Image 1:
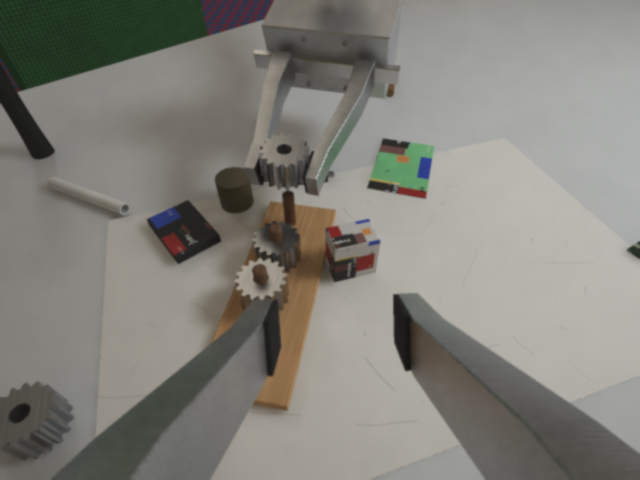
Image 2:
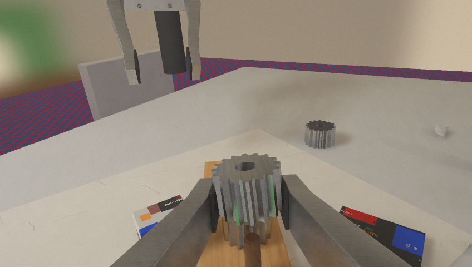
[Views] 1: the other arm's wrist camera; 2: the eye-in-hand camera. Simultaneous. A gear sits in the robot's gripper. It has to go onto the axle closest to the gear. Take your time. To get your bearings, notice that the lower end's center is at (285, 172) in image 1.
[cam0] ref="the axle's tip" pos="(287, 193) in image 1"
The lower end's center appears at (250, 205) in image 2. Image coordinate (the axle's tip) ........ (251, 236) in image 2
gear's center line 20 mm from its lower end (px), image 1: (284, 151)
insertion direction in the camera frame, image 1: [0.01, 0.68, 0.73]
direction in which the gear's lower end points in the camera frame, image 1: [-0.03, 0.58, 0.82]
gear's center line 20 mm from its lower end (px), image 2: (246, 170)
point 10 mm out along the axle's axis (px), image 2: (251, 222)
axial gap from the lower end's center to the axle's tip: 20 mm
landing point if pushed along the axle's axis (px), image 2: (251, 235)
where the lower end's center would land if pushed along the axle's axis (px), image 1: (287, 194)
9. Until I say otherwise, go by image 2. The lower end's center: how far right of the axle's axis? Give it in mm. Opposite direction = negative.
0
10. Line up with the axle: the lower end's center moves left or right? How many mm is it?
0 mm
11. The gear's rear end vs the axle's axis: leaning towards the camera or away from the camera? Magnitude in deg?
away, 7 degrees
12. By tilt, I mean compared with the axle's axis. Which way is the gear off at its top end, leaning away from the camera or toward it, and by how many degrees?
Away from the camera, 7°
